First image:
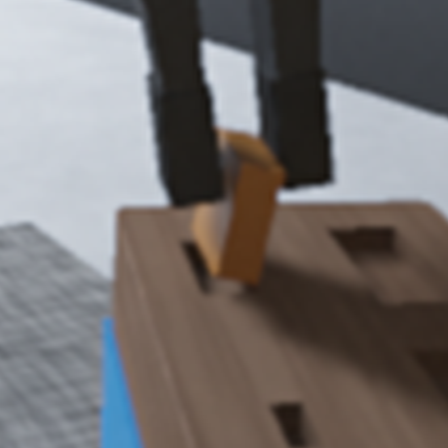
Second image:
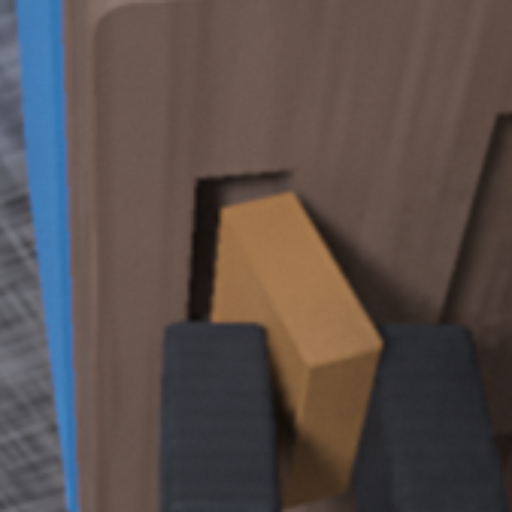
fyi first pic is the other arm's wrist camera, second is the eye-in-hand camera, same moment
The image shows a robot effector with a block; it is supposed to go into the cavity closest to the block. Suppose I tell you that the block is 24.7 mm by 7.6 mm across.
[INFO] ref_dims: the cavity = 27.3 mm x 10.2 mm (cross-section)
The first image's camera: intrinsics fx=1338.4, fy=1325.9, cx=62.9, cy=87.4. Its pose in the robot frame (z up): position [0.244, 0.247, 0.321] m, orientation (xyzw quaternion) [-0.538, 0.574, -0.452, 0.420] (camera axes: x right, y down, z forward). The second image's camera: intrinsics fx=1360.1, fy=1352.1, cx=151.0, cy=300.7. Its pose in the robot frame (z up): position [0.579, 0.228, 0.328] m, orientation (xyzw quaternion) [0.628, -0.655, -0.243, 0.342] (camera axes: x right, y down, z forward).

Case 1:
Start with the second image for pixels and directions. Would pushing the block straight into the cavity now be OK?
Not yet. Tilt the block's rear end 11° to the left and 3° nearer to the camera, pivoting on its leading end. Then slide it straight in.
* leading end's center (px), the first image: (222, 256)
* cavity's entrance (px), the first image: (217, 265)
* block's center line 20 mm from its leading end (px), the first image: (247, 154)
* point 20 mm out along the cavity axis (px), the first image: (220, 162)
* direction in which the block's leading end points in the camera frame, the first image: [-0.20, 0.95, 0.22]
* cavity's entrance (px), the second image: (235, 265)
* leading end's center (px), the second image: (246, 279)
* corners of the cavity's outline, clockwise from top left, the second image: (195, 177), (294, 169), (270, 340), (183, 349)
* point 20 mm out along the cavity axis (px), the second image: (273, 413)
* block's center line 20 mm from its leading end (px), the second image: (323, 423)
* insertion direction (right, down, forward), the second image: [-0.14, -0.75, 0.65]
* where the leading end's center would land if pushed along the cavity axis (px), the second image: (243, 267)
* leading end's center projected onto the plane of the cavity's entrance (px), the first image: (222, 266)

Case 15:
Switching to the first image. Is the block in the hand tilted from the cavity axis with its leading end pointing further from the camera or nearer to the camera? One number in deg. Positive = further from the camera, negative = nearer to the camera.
-2

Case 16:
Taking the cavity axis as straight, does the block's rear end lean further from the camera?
yes
